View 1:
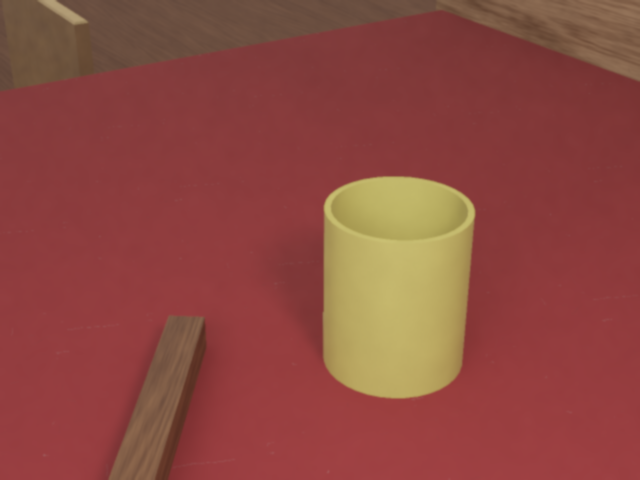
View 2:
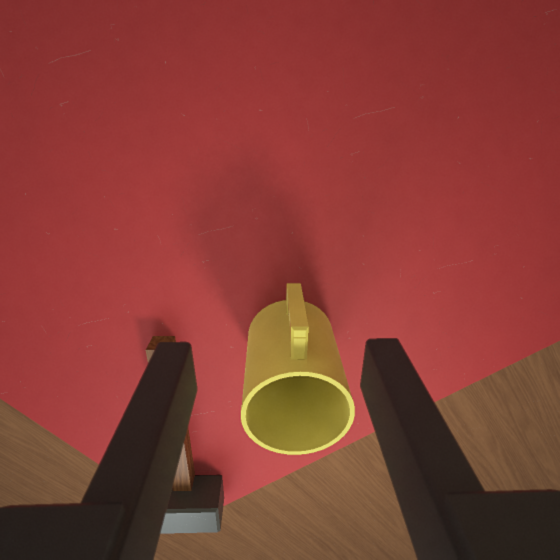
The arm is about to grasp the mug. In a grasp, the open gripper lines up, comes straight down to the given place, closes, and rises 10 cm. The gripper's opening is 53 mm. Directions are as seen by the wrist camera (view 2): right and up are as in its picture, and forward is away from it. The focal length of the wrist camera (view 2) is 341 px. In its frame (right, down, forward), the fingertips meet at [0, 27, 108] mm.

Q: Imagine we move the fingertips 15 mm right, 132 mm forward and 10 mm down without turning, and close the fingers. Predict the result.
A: It's held firmly, and lifts cleanly.
